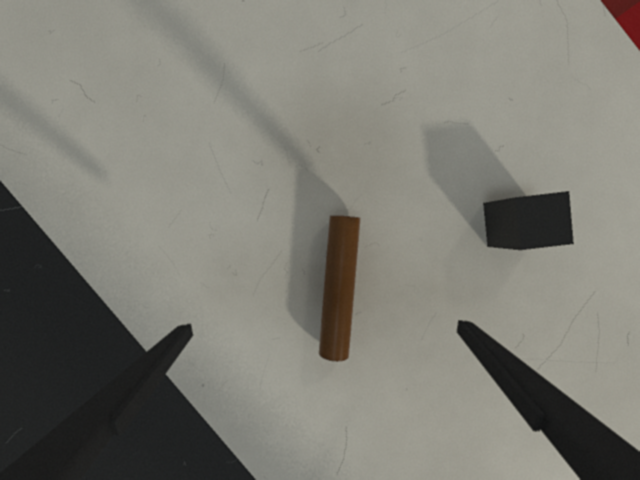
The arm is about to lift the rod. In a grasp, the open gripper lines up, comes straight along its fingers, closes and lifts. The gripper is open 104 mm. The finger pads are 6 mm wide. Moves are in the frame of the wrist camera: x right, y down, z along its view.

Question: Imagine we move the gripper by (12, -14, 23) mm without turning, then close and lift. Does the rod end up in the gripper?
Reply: No

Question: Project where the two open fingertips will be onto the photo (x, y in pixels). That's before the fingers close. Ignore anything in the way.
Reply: (239, 284) and (456, 280)

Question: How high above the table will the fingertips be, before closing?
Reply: 19 mm

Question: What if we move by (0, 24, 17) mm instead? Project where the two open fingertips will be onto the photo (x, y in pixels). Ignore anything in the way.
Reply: (210, 369) and (437, 366)

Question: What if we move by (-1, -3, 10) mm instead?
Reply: (201, 315) and (442, 312)

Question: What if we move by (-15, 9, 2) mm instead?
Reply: (159, 349) and (417, 346)

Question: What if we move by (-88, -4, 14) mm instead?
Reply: (10, 310) and (242, 306)
